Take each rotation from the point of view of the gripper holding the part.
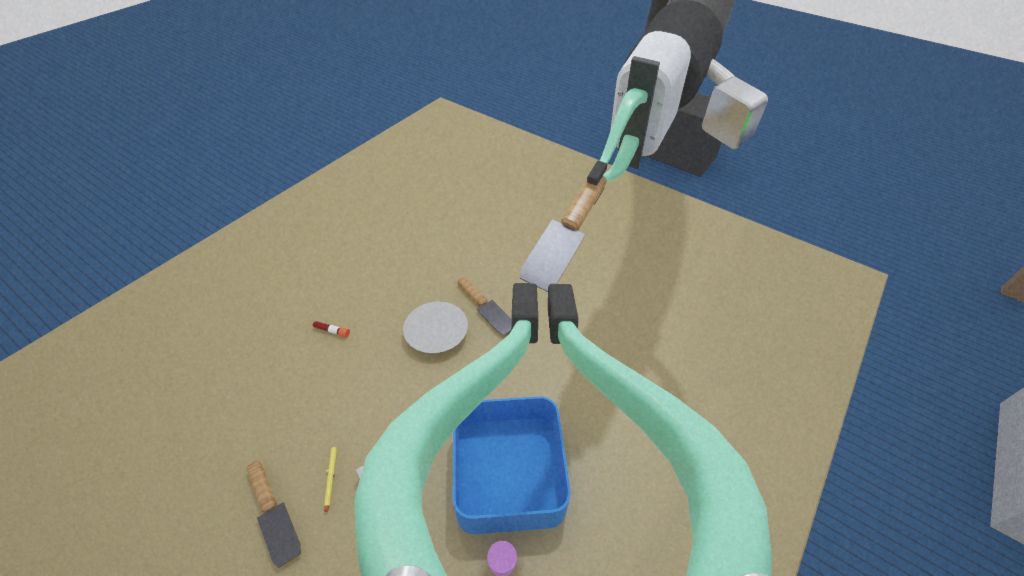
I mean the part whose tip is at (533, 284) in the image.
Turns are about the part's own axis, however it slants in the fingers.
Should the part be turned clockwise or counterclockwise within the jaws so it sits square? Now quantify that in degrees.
Clockwise, 7°
